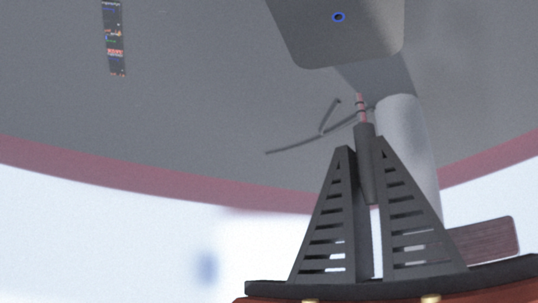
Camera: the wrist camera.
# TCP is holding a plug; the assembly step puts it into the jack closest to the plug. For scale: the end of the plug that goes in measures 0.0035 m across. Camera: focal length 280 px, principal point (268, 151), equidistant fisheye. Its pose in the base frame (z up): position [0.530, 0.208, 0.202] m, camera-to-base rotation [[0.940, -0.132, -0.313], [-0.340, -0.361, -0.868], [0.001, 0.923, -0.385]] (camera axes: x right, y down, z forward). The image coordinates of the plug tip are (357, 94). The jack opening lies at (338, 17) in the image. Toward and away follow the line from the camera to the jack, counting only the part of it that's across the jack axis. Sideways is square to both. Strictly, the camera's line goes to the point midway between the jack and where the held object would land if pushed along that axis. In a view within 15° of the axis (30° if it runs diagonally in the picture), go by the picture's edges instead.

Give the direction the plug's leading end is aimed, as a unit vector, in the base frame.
[0.00, 0.00, -1.00]
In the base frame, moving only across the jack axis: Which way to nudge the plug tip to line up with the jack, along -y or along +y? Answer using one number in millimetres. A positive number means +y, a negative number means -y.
2
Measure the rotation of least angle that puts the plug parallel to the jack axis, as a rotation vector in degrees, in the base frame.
[0, 0, 0]
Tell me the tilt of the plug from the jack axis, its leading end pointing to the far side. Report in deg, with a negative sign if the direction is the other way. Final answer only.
0
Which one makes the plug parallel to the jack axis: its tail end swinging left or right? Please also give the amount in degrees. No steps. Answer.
0 degrees
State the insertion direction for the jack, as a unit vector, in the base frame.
[0.00, 0.00, -1.00]
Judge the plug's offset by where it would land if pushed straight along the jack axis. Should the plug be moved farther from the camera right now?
No
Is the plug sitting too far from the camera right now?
Yes
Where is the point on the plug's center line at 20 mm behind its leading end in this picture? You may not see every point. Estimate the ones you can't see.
(366, 143)
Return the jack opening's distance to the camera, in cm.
13.2 cm
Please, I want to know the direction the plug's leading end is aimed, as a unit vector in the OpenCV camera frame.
[0.00, -0.92, 0.38]
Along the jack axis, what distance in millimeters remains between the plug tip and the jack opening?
42 mm
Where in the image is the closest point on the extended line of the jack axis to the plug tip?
(354, 91)
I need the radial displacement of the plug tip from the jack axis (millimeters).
2 mm
